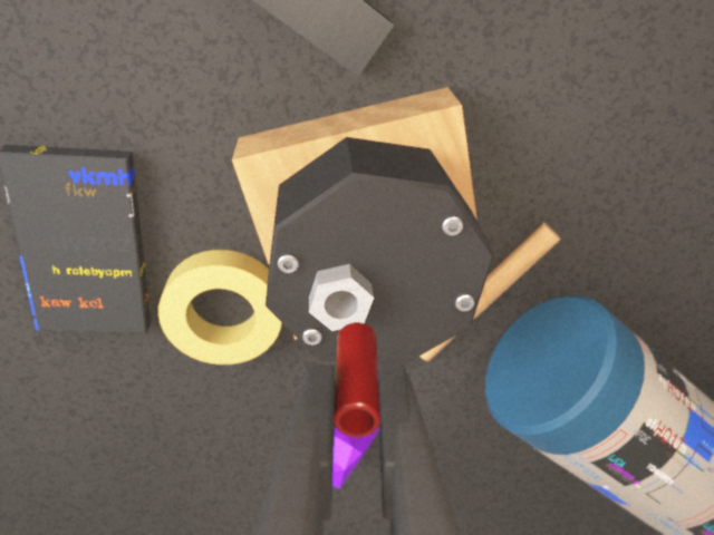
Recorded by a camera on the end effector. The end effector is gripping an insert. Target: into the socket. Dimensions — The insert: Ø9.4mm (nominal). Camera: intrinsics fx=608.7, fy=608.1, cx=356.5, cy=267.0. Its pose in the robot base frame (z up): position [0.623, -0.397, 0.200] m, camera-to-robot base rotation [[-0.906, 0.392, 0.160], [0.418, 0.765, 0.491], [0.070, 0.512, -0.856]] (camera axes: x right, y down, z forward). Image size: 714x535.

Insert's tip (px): (357, 338)
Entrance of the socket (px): (341, 305)
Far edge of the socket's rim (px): (342, 319)
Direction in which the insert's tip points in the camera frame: [0.00, -0.50, 0.87]
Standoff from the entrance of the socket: 25 mm
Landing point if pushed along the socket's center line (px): (350, 283)

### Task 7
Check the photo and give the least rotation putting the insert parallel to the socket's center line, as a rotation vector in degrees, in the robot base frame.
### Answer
[-3, -3, 0]

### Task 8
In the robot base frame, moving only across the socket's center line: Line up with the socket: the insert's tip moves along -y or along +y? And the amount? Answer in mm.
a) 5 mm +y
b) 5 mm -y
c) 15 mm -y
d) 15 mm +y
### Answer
a

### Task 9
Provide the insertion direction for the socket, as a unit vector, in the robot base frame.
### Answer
[0.00, 0.00, -1.00]

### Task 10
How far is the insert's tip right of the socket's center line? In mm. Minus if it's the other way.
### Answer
3

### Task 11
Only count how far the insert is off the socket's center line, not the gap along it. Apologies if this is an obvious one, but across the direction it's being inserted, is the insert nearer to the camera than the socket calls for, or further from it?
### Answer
nearer

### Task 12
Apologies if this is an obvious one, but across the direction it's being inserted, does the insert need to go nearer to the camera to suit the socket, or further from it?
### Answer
further

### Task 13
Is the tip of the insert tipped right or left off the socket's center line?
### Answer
Right

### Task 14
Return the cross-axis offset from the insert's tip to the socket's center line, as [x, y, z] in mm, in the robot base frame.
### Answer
[5.4, 5.3, 0.0]
